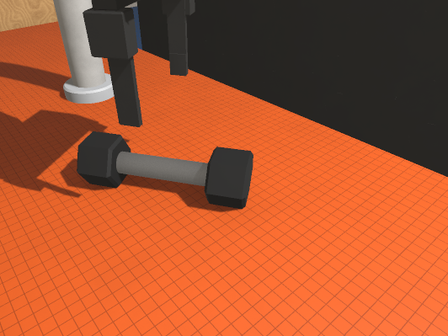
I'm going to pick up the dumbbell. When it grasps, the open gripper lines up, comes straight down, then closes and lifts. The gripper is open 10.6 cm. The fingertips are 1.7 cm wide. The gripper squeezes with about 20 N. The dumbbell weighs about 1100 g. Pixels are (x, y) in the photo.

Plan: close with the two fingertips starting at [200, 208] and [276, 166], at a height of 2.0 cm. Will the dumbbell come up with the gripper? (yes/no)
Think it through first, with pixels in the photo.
Way in: clear.
The fingers overlap it by 3.1 cm from their tips.
They meet a corner or a slope.
That's too steep for friction to hold.
Answer: no
